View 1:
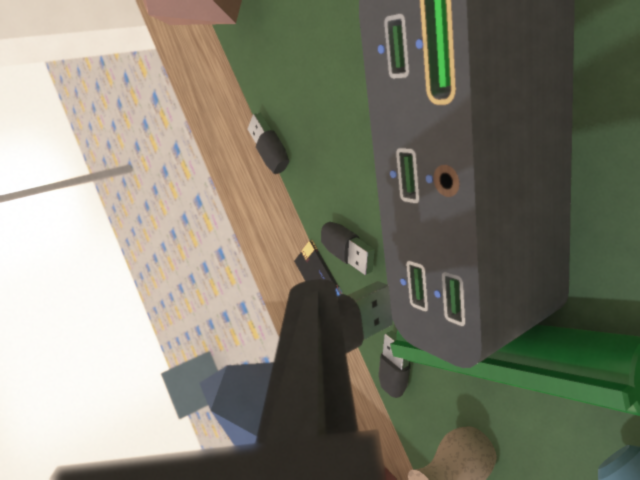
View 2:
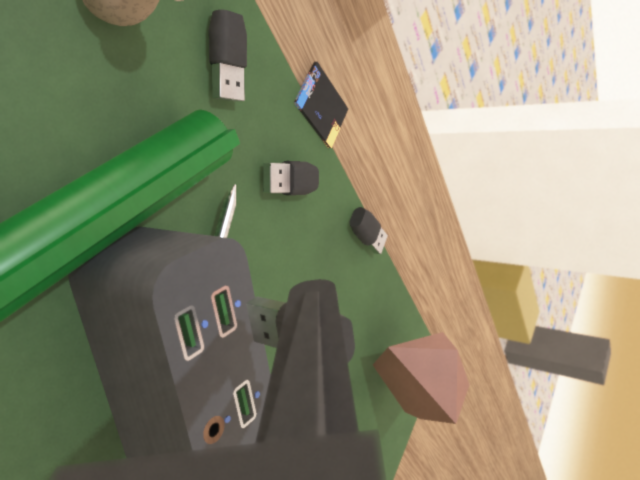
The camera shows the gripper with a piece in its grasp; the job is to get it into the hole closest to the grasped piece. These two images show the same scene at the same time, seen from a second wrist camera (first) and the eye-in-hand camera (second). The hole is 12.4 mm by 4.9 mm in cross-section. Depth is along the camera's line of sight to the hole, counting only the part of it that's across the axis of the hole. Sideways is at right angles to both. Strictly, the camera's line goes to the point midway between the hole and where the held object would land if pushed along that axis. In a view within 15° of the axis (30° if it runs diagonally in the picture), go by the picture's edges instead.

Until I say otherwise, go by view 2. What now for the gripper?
It's lined up and straight, so slide it straight in.
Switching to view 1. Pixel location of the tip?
(385, 302)
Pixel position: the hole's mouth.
(417, 286)
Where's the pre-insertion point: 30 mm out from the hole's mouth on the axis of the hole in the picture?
(334, 327)
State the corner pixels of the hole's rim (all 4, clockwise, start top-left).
(409, 264), (422, 268), (425, 308), (412, 303)
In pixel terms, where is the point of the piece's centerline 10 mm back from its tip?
(357, 316)
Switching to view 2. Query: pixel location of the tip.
(255, 318)
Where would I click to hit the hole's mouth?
(224, 311)
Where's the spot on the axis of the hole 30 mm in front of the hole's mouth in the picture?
(305, 332)
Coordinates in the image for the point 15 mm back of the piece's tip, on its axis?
(297, 329)
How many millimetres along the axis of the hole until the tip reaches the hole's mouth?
12.2 mm
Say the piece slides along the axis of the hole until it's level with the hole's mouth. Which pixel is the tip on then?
(224, 311)
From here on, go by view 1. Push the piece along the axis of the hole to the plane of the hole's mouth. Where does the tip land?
(417, 286)
